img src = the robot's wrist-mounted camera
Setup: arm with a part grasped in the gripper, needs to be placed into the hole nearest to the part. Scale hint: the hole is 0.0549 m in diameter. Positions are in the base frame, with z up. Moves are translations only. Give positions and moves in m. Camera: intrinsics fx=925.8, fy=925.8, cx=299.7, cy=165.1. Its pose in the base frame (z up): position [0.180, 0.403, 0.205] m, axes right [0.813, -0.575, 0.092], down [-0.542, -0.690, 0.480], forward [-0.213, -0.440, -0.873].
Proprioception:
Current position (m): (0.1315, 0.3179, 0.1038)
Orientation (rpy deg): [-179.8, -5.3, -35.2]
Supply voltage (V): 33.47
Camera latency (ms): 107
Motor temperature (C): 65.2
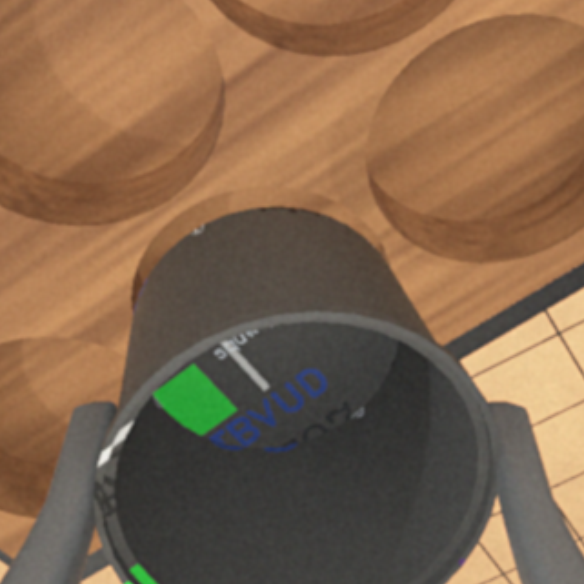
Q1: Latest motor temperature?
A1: 65.2 C
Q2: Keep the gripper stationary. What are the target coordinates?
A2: (0.1315, 0.3179, 0.1038)
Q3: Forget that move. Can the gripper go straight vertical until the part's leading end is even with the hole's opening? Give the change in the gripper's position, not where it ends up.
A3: (0.0000, 0.0000, -0.0282)
